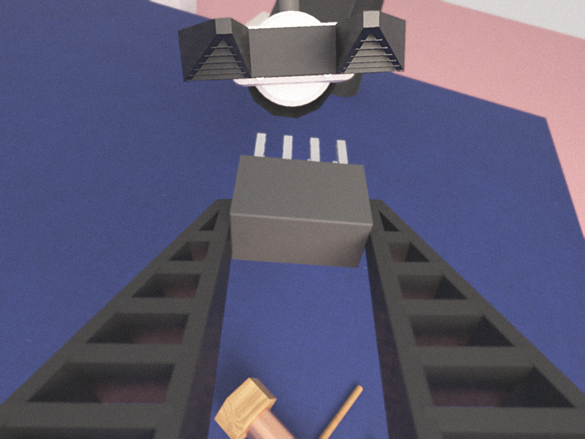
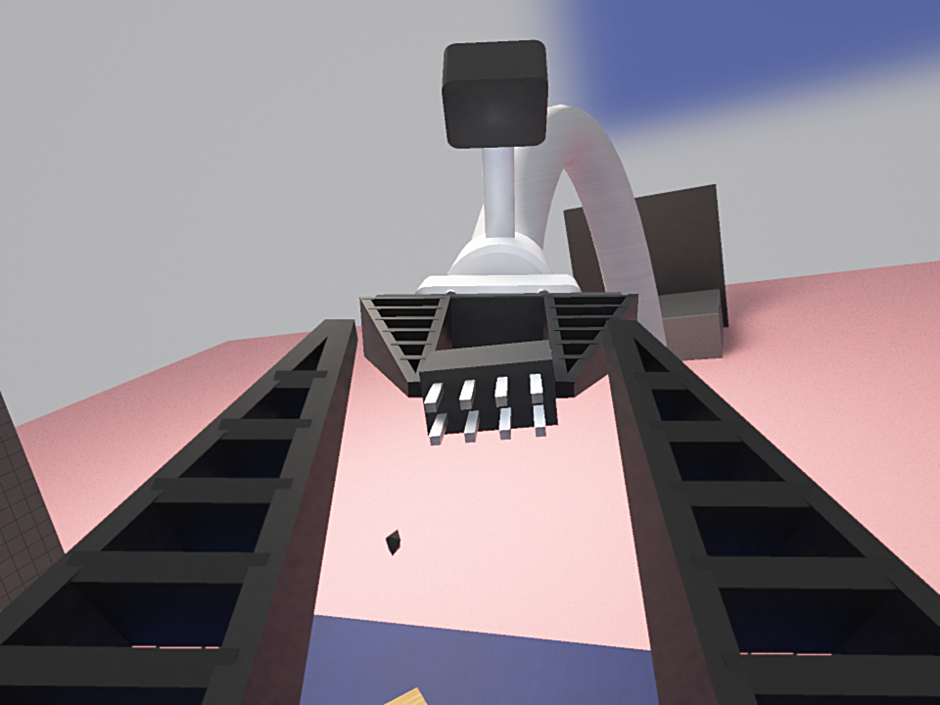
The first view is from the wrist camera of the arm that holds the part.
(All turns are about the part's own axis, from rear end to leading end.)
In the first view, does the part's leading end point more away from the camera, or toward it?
away
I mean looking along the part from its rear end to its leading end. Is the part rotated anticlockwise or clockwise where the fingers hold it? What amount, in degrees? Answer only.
6° clockwise
